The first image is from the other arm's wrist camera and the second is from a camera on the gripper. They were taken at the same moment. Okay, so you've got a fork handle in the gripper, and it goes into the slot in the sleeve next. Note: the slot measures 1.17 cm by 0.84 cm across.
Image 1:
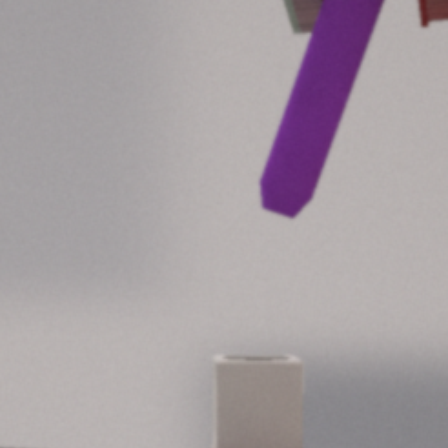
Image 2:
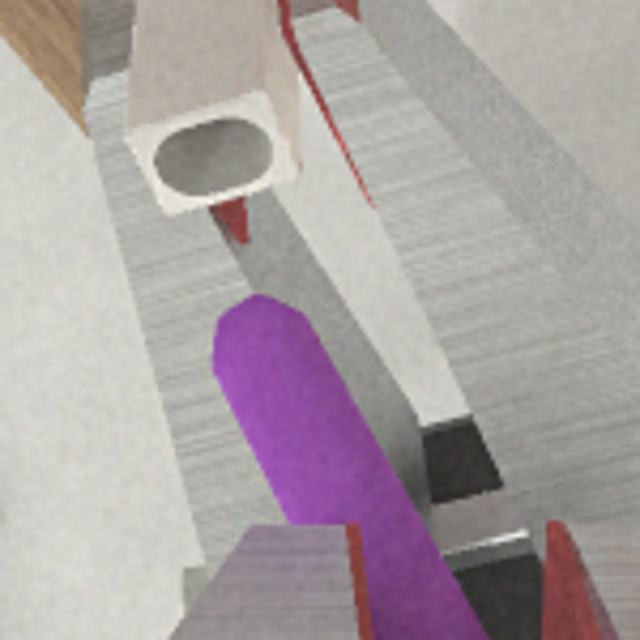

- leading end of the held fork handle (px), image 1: (277, 213)
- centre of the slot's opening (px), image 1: (256, 357)
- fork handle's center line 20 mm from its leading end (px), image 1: (319, 97)
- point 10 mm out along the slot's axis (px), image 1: (256, 299)
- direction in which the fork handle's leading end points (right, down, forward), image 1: [-0.32, 0.93, 0.20]
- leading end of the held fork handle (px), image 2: (244, 316)
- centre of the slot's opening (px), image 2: (213, 157)
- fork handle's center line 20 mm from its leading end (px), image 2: (330, 477)
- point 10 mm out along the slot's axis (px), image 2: (212, 223)
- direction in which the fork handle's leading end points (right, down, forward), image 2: [-0.35, -0.62, 0.70]
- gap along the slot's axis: 24.4 mm
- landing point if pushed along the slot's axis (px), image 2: (246, 145)
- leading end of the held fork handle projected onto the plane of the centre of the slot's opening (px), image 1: (276, 357)

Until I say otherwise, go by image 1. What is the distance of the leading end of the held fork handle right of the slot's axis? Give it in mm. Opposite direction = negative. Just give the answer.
3.4

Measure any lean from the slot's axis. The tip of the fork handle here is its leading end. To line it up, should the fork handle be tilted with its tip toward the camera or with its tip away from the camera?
Tilt it 7° with its tip toward the camera.

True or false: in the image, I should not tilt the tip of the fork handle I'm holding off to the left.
True

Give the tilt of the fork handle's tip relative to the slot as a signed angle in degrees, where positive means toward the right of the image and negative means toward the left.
-19°

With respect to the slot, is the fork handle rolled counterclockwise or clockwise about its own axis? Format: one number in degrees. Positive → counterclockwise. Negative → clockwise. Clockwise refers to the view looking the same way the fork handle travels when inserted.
5

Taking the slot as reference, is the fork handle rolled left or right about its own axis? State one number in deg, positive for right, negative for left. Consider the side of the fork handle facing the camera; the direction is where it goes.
5

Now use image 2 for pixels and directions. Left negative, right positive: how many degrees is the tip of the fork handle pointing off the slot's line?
-20°

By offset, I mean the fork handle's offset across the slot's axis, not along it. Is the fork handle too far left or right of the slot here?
right

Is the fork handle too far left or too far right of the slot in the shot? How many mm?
Right, 3.1 mm
